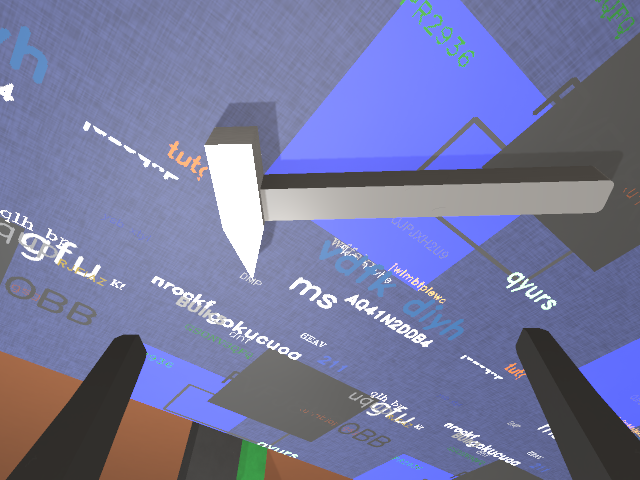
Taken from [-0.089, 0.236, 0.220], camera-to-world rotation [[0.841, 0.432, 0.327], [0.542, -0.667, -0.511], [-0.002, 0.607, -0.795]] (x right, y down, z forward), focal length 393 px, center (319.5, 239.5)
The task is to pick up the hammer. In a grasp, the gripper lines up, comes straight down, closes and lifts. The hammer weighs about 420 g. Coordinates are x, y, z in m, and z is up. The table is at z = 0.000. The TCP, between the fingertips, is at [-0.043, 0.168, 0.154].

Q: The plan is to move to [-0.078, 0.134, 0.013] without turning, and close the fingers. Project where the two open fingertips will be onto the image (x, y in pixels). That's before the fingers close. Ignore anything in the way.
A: [153, 148] and [327, 144]

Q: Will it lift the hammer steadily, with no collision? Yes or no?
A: Yes
